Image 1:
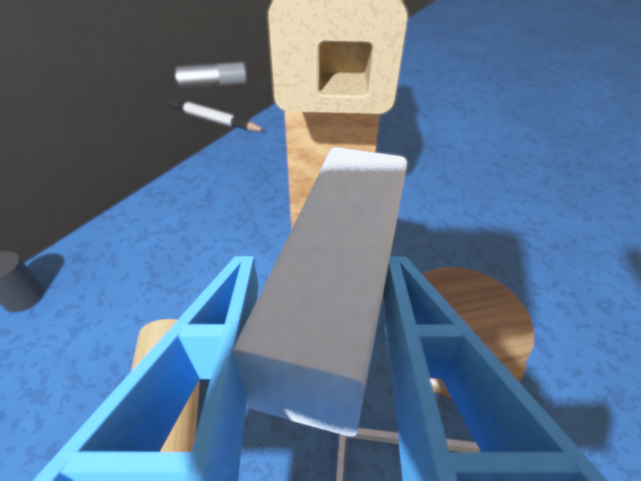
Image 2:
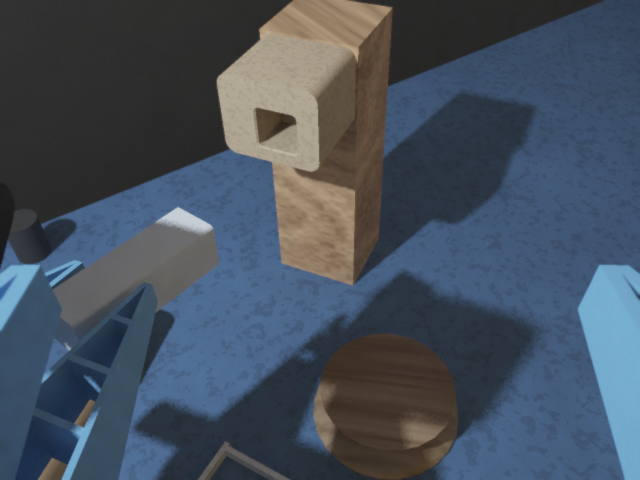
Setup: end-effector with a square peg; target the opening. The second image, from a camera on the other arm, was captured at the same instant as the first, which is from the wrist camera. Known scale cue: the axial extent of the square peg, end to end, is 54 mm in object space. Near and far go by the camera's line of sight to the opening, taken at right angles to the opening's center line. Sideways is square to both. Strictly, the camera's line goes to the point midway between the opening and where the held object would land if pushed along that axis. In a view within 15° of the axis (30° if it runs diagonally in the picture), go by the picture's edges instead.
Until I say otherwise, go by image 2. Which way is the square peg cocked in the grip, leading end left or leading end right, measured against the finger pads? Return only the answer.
right
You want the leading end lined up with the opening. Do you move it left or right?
left
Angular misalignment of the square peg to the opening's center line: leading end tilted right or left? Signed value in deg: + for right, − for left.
12
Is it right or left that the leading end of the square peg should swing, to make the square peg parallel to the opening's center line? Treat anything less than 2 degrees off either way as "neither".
left
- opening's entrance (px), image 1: [344, 70]
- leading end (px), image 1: [364, 185]
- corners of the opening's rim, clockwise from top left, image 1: [318, 42], [373, 43], [367, 96], [318, 95]
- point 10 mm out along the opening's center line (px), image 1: [345, 82]
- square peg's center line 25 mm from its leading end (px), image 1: [342, 256]
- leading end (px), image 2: [197, 236]
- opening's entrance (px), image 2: [276, 132]
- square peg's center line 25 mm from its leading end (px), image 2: [140, 277]
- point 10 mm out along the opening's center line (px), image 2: [264, 145]
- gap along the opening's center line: 66 mm
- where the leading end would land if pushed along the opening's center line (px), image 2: [284, 136]
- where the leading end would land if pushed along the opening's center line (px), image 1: [354, 73]
